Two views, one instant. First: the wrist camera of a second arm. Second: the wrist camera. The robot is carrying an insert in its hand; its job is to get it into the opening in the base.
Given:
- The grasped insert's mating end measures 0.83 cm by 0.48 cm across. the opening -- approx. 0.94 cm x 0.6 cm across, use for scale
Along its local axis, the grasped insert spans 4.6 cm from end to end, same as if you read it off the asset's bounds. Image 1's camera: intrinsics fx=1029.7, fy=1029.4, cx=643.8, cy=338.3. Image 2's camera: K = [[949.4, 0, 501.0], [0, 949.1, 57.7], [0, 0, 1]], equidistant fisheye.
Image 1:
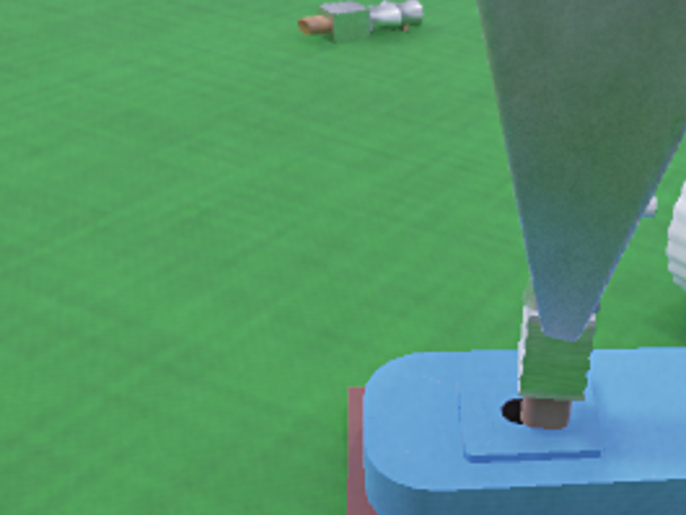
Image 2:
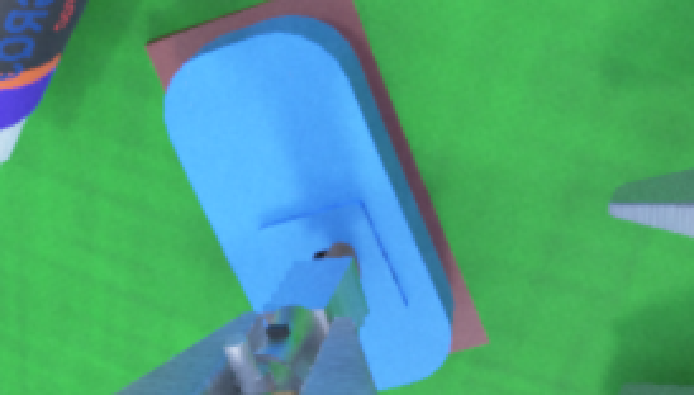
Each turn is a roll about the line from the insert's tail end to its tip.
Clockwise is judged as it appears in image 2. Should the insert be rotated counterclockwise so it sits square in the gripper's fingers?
No

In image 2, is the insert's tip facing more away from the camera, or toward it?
Away

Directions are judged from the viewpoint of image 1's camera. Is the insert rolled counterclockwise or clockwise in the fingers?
Counterclockwise

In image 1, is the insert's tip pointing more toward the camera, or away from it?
Away

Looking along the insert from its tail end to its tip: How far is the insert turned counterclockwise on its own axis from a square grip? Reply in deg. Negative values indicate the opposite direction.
11

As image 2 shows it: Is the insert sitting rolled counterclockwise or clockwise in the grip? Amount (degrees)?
Counterclockwise, 11°
